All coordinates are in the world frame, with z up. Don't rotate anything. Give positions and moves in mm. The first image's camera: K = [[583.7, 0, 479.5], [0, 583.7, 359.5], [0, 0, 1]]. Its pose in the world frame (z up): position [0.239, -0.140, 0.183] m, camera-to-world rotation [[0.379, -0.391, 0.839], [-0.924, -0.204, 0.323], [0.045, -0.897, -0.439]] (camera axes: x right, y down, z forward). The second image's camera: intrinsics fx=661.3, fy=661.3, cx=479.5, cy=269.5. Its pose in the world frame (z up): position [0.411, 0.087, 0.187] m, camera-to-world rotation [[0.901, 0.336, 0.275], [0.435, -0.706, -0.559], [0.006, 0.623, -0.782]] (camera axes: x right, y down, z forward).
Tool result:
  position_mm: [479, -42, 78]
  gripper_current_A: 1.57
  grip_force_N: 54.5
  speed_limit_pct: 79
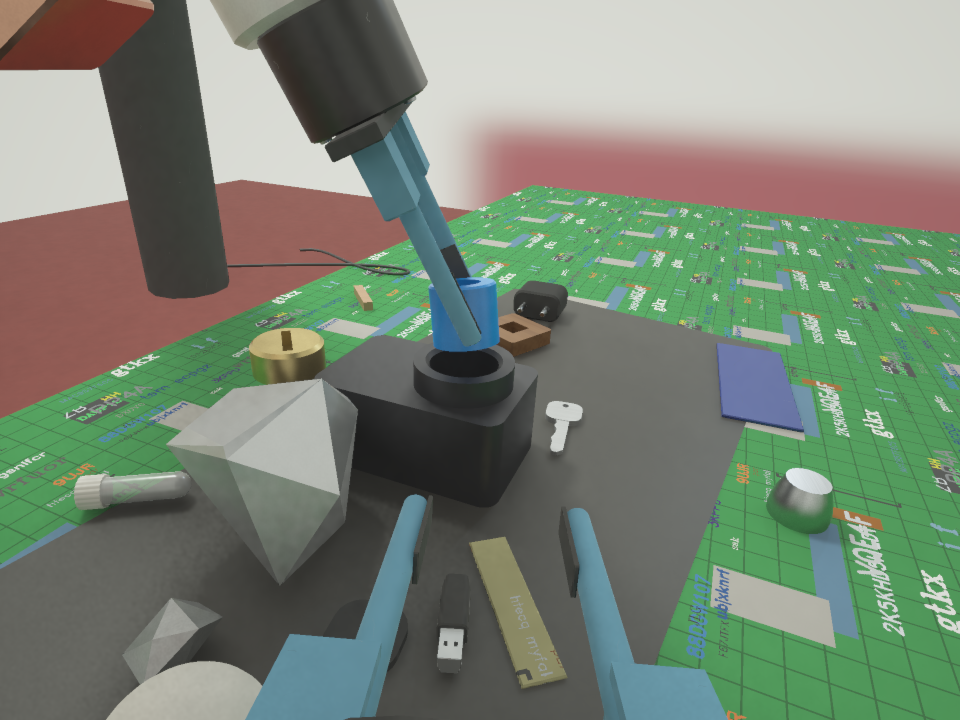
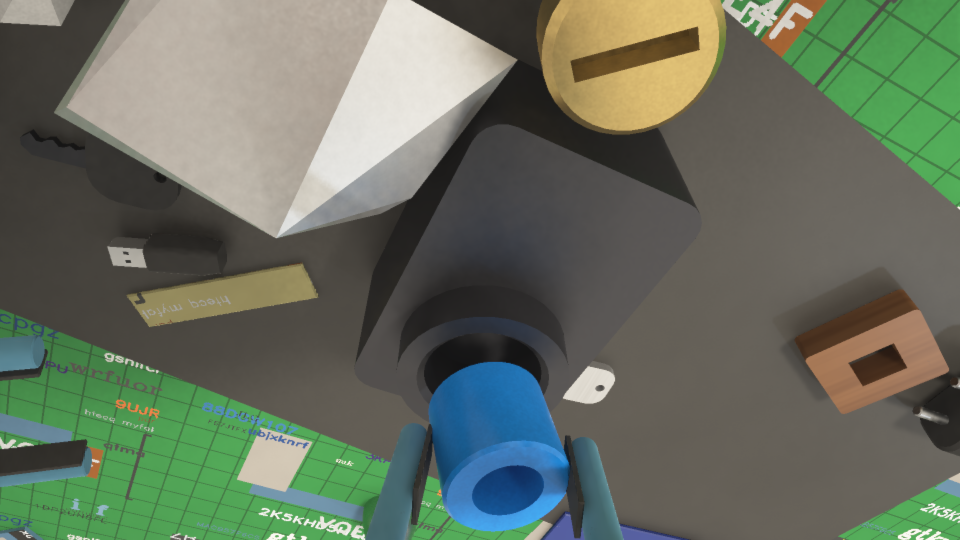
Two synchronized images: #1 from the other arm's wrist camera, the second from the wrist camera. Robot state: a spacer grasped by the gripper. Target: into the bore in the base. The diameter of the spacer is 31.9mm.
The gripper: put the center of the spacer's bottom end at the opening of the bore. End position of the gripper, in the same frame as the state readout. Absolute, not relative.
[478, -42, 69]
